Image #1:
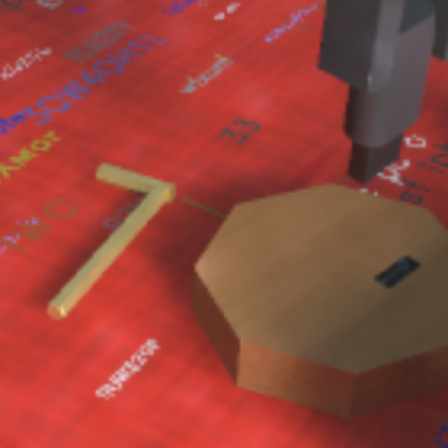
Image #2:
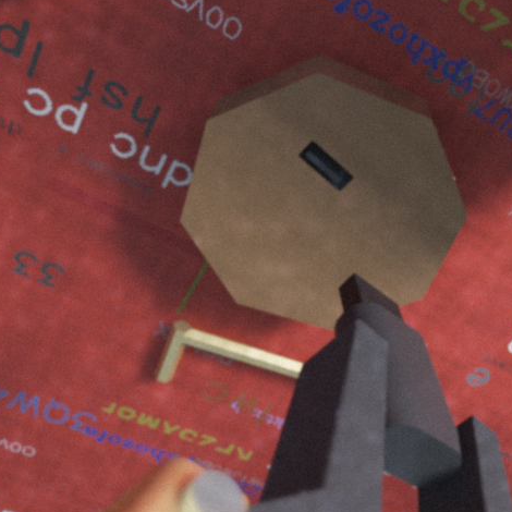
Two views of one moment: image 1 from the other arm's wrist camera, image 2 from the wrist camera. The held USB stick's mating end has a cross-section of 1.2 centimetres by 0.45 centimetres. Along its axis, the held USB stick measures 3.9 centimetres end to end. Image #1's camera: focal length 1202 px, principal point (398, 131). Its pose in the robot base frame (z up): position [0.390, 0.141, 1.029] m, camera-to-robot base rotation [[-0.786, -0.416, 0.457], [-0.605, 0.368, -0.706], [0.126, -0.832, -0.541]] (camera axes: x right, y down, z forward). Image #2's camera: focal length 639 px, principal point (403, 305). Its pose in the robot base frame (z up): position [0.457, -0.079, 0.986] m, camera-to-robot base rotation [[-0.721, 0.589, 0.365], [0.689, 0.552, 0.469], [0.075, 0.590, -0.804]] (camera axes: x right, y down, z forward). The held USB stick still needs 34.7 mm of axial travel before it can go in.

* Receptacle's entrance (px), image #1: (398, 271)
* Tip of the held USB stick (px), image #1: (373, 167)
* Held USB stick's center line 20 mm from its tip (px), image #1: (386, 92)
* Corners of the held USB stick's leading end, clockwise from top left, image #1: (346, 175), (383, 148), (399, 159), (363, 186)
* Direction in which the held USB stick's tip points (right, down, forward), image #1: [-0.14, 0.75, 0.64]
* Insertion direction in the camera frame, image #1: [-0.13, 0.83, 0.54]
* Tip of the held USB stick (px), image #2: (368, 296)
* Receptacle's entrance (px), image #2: (326, 166)
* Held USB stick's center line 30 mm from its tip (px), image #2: (401, 410)
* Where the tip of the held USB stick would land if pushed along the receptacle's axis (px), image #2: (364, 209)
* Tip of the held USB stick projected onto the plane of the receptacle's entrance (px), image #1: (355, 294)
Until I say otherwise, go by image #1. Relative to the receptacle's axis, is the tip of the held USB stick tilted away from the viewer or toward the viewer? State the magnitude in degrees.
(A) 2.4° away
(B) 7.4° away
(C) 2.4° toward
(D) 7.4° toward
B
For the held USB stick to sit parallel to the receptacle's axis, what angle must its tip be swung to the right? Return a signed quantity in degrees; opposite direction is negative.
1.5
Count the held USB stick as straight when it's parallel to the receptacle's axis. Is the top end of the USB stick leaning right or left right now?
Right
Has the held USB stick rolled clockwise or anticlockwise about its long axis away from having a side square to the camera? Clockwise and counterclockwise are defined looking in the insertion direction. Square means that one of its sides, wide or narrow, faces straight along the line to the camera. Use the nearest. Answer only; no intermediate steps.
Clockwise
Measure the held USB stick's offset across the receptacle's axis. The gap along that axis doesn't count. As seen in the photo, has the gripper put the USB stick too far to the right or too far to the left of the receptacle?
It has put it too far to the left.
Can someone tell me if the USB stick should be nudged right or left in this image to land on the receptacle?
It should be nudged right.
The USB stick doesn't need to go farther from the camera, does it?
Yes, it does.
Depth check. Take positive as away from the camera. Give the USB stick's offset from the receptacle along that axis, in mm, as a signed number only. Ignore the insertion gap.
-10.2
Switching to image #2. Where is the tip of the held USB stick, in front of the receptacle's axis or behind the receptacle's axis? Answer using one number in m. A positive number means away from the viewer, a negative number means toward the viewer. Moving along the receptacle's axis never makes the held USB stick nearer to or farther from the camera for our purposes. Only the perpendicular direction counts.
0.0105
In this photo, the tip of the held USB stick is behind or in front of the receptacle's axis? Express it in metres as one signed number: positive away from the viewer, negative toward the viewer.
0.0105
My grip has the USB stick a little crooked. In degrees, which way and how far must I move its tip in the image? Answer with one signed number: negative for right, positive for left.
-7.5°
